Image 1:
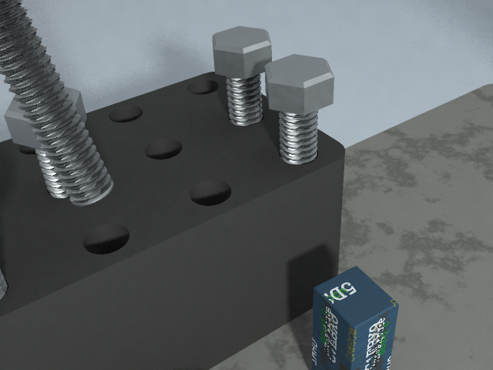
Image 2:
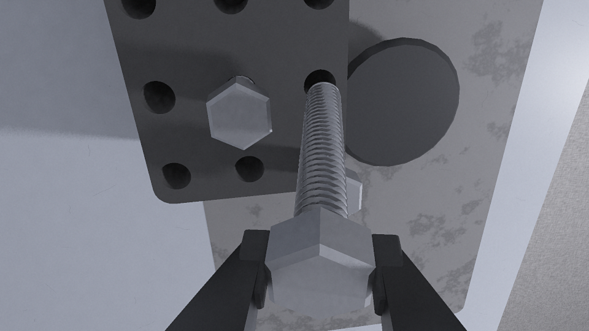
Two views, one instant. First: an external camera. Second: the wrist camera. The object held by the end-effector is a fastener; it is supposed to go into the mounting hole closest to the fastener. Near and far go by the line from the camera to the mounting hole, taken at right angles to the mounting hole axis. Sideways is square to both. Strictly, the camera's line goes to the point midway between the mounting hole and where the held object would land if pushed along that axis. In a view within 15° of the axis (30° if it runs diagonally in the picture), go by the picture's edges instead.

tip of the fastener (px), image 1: x=93, y=193
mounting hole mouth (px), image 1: x=106, y=238
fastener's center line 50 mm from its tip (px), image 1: x=22, y=58
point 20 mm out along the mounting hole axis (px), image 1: x=94, y=194
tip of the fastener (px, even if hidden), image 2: x=323, y=96
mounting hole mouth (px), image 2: x=320, y=85
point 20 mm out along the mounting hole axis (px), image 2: x=328, y=97
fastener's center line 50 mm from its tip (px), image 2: x=322, y=160
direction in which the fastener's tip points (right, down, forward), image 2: [0.07, -0.60, 0.80]
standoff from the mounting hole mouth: 19.2 mm
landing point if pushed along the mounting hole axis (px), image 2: x=316, y=85
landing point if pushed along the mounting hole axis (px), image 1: x=104, y=235

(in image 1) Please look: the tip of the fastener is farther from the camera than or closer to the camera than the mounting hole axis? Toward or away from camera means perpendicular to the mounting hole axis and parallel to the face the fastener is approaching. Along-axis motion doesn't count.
farther

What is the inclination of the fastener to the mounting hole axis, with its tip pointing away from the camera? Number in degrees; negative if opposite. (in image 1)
-9.6

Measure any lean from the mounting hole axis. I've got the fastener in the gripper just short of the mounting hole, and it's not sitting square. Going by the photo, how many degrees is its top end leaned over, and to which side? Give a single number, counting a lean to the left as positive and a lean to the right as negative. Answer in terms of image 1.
11.2°

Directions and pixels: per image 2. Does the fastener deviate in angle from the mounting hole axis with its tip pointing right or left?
right

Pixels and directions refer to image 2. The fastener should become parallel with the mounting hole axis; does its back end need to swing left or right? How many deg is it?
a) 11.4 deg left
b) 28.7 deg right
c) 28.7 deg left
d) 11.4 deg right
d
